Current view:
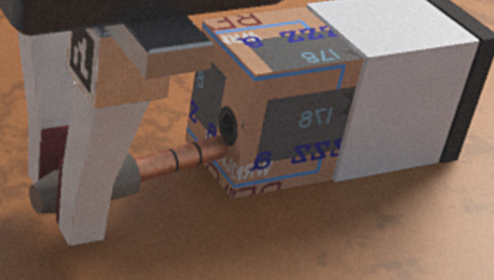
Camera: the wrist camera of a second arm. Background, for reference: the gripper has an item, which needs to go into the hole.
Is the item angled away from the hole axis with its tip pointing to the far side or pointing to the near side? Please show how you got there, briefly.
If it were straight, the item would be seen about 63° from end-on
It's seen about 57° from end-on
Its back end leans 63 - 57 = 6° to the near side, so its tip points to the far side
Answer: far side
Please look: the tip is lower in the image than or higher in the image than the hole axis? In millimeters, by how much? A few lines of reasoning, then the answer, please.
Tip at (223, 146), hole at (228, 126)
Gap along the axis ≈ 0.5 mm
Pushed straight in, it lands at (224, 145)
Its miss has a component of 19.0 px toward the bottom of the picture
Scale that way ≈ 3.69 px/mm
Offset = 19.0 / 3.69 = 5.1 mm
Answer: 5.1 mm lower
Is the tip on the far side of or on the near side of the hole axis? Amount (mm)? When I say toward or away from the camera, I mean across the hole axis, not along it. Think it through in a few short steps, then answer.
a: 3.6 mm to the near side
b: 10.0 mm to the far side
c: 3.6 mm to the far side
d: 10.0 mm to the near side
Tip at (223, 146), hole at (228, 126)
Gap along the axis ≈ 0.5 mm
Pushed straight in, it lands at (224, 145)
Its miss has a component of 6.2 px to the far side
Scale that way ≈ 1.7 px/mm
Offset = 6.2 / 1.7 = 3.6 mm
Answer: c
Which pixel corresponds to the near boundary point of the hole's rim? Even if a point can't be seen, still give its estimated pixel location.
(233, 125)
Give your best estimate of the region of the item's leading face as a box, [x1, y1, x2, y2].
[218, 138, 228, 154]
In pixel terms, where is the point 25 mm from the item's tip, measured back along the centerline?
(145, 168)
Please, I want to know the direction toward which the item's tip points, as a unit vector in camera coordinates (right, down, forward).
[0.88, -0.27, 0.38]
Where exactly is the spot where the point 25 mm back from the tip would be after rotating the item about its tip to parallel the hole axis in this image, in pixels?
(139, 160)
